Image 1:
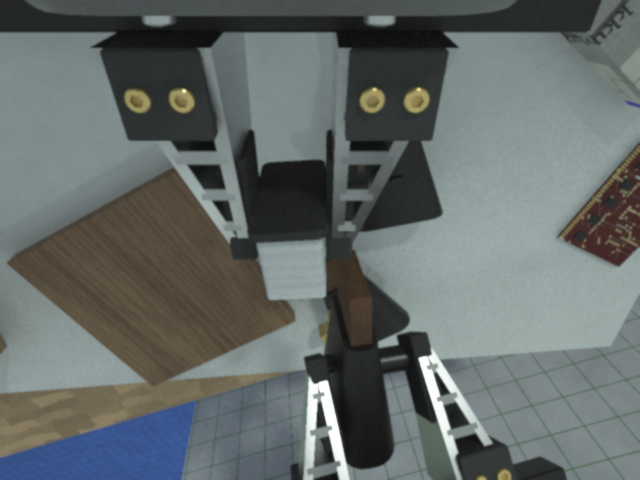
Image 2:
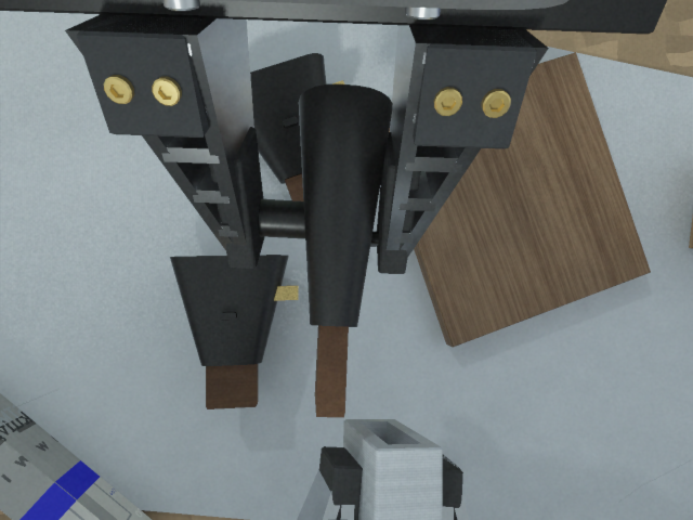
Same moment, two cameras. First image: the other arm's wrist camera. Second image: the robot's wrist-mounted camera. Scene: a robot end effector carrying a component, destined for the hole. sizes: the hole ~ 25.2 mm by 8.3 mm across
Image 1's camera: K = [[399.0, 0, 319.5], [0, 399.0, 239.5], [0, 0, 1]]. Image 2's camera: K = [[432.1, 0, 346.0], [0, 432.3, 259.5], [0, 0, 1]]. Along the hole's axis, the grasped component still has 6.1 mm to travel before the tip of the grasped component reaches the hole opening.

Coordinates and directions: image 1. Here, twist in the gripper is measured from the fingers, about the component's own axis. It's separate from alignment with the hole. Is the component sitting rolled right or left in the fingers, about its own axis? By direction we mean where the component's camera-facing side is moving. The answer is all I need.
left
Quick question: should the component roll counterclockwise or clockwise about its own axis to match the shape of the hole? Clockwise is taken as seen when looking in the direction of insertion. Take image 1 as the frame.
counterclockwise
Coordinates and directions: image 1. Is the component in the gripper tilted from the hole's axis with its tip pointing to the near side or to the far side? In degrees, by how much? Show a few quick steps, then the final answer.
Tip at (352, 272)
50 mm back along its center line: (354, 368)
If it were straight, that would be at (354, 366)
The difference has a component of 2.6 px to the near side
At about 2.27 px/mm, that's 2.6 / 2.27 = 1.1 mm
Its back end leans asin(1.1 / 50) = 1° that way, so its tip points to the far side
=> far side, 1°
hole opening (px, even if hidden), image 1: (299, 259)
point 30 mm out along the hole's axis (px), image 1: (307, 323)
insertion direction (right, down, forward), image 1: [-0.06, -0.78, -0.63]
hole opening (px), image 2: (387, 431)
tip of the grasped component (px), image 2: (328, 407)
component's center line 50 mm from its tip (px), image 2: (336, 214)
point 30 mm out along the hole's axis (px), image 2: (389, 315)
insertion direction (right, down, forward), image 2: [-0.04, 0.99, -0.17]
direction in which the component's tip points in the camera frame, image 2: [-0.04, 0.99, -0.14]
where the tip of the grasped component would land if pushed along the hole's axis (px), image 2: (327, 433)
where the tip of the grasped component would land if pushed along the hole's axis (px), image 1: (352, 258)
